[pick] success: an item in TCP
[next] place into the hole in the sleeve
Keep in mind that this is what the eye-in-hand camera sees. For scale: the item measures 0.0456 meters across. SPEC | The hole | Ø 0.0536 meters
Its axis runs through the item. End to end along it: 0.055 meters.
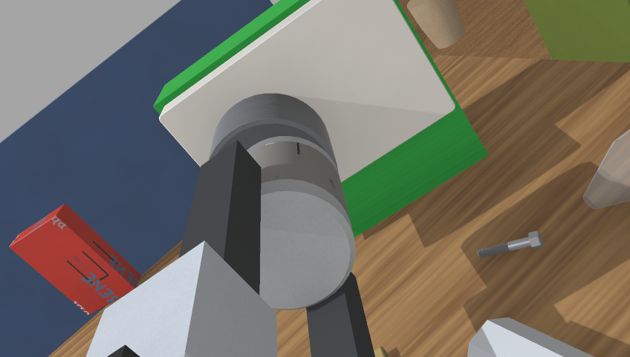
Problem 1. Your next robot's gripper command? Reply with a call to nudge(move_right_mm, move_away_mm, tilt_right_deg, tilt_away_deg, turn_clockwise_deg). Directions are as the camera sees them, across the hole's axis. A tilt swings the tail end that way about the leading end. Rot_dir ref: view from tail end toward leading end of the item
nudge(-5.3, 3.1, 1, 2, 0)
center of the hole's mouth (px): [272, 181]
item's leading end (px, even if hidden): [285, 186]
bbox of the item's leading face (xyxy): [235, 139, 335, 229]
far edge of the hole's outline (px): [275, 233]
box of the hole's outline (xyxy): [210, 123, 333, 233]
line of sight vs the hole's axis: 26°
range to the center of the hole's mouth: 24.5 cm
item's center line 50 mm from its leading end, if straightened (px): [290, 253]
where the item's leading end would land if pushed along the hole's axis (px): [284, 174]
